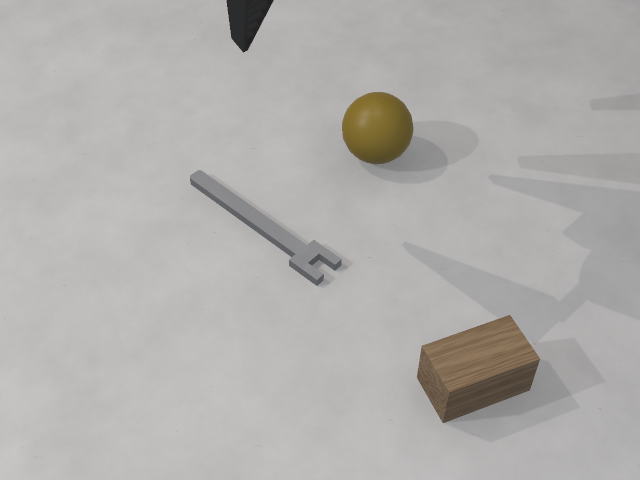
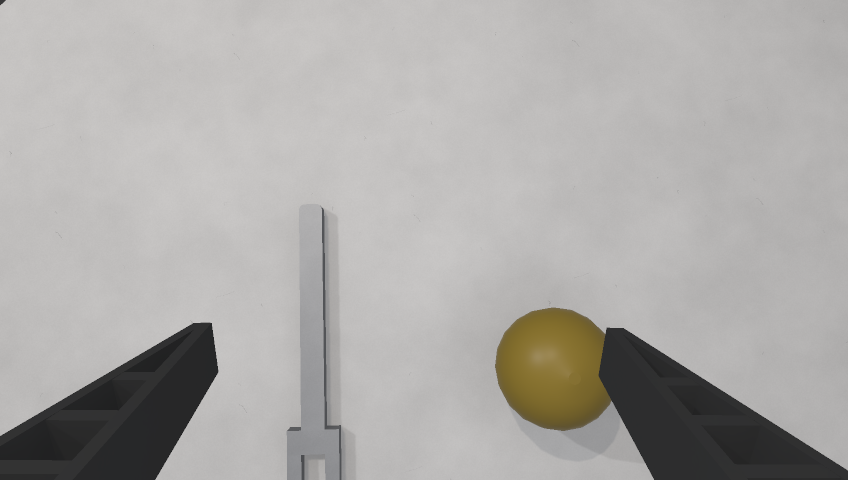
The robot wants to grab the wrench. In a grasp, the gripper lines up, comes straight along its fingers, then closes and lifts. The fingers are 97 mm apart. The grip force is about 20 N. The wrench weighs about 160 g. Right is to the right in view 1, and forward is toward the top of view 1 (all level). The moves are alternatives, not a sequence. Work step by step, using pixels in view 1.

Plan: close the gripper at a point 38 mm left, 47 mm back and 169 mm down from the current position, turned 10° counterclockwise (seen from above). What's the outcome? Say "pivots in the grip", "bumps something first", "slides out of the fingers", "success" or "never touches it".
Open fingertips: (211, 248) and (281, 181)
Their height above the table: 7 mm
Way in: clear.
The fingers overlap it by 4 mm from their tips.
Width at the pads: 14 mm
Once gripped, the pads press on it about 10° from head-on.
Weight: about 160 g
Center of mass: (265, 226)
The pads can hold that.
Answer: success

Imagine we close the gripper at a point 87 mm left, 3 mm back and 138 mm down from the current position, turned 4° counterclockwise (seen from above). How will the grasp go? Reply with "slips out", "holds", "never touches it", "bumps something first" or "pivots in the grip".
Open fingertips: (149, 181) and (231, 124)
Their height above the table: 38 mm
Way in: clear.
Between the pads: nothing. They close 64 mm to the side of it.
Answer: never touches it

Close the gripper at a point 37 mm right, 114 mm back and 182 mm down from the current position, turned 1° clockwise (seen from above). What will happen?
Open fingertips: (292, 317) and (377, 253)
Their height above the table: -6 mm
Way in: a finger hits the table at (298, 322).
Answer: A finger hits the table on the way in.

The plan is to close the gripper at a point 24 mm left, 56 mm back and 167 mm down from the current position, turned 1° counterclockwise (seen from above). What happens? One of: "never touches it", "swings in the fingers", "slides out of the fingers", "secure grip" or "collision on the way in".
Open fingertips: (221, 251) and (304, 191)
Their height above the table: 9 mm
Way in: clear.
The fingers overlap it by 2 mm from their tips.
Width at the pads: 13 mm
Once gripped, the pads press on it head-on.
Weight: about 160 g
Center of mass: (265, 226)
The pads can hold that.
Answer: secure grip

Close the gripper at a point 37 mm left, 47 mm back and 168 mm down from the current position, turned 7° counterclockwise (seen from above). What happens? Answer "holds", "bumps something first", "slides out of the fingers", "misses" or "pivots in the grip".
Open fingertips: (210, 246) and (286, 181)
Their height above the table: 8 mm
Way in: clear.
The fingers overlap it by 3 mm from their tips.
Width at the pads: 13 mm
Once gripped, the pads press on it about 5° from head-on.
Weight: about 160 g
Center of mass: (265, 226)
The pads can hold that.
Answer: holds
